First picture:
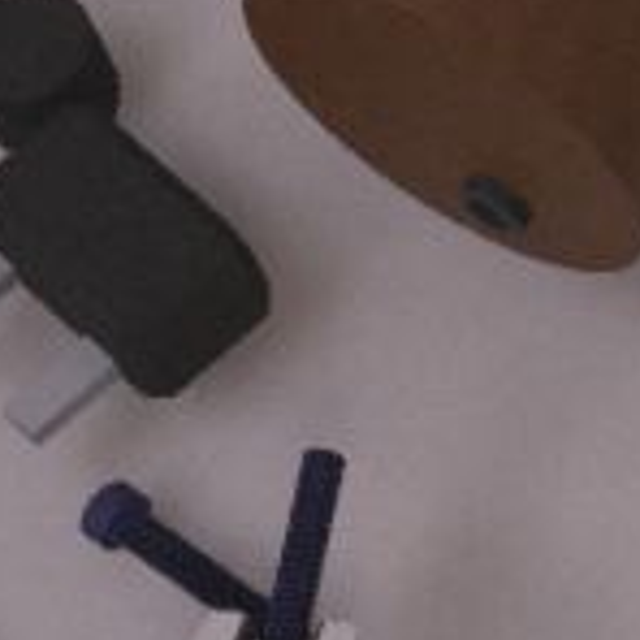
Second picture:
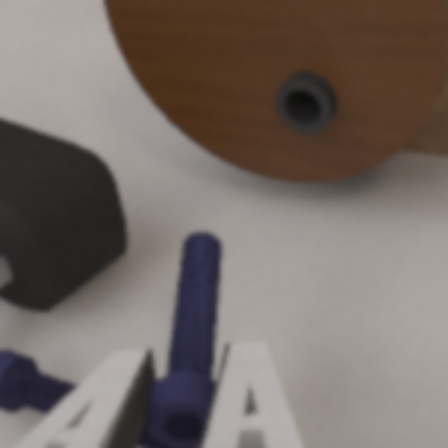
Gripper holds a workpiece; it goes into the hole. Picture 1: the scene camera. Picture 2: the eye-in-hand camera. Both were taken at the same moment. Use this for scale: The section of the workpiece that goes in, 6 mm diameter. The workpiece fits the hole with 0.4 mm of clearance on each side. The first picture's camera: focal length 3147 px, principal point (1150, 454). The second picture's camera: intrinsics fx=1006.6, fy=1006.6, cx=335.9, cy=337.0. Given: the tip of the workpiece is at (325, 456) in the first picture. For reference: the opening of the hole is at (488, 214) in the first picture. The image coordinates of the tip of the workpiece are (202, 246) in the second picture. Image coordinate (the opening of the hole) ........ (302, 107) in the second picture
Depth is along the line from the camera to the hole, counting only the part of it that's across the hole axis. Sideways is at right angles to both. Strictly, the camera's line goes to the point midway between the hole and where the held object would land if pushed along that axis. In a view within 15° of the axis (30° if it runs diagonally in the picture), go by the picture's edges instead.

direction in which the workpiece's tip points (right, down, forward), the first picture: [0.10, -0.91, 0.40]
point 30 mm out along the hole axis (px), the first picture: (369, 386)
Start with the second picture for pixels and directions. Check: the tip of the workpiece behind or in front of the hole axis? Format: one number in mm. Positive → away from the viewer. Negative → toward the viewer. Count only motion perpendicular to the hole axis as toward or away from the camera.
0.3
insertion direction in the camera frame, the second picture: [0.34, -0.63, 0.70]
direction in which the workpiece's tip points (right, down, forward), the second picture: [-0.04, -0.66, 0.75]
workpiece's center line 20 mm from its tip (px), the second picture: (193, 337)
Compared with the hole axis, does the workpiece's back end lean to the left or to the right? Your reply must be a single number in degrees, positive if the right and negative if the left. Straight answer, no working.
18
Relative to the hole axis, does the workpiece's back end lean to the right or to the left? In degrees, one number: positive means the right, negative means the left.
18
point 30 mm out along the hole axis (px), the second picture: (232, 200)
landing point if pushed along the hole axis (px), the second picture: (304, 110)
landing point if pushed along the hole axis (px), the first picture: (490, 217)
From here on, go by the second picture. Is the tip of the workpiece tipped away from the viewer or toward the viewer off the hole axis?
away
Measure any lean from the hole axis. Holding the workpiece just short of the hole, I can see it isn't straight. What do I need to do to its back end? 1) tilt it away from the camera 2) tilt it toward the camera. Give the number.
1
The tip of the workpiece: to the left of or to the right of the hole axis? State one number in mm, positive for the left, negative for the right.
-0.6
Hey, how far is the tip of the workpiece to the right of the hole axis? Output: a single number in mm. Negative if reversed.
0.6
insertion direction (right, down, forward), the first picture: [0.46, -0.81, 0.37]
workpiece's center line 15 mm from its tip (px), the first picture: (302, 559)
